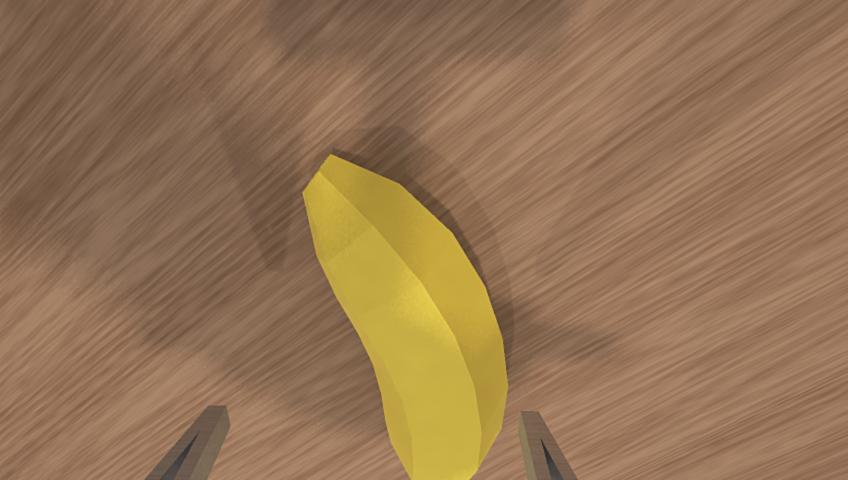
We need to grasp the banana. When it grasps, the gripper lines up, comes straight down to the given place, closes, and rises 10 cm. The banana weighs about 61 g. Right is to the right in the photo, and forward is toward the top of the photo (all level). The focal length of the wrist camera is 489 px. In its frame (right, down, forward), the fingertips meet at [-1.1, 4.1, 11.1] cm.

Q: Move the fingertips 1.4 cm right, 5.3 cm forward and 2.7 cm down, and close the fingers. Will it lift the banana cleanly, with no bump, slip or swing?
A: No.

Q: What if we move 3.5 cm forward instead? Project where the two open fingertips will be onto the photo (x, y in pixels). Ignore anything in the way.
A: [195, 282] and [535, 288]
